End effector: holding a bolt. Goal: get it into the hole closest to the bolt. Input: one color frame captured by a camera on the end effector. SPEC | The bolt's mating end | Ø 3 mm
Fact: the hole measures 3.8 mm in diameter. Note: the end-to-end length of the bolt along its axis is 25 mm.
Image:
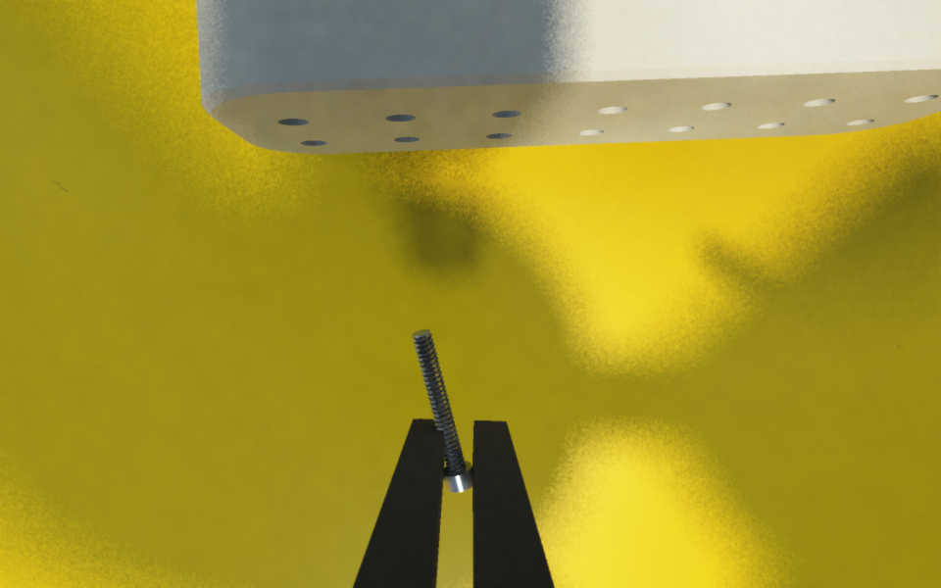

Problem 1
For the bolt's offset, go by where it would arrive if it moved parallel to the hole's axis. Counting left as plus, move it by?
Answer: 0.7 mm
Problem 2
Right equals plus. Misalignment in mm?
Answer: 0.7 mm
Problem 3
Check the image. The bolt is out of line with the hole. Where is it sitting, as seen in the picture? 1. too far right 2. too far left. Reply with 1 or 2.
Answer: 1
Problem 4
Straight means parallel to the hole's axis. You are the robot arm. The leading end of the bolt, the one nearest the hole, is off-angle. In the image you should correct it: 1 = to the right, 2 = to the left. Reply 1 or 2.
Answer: 1
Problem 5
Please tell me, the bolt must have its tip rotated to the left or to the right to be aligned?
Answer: To the right.
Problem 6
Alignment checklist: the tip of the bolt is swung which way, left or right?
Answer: left
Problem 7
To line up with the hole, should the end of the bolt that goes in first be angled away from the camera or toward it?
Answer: away
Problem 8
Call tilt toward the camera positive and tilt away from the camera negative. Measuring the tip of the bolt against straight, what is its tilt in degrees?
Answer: +12°
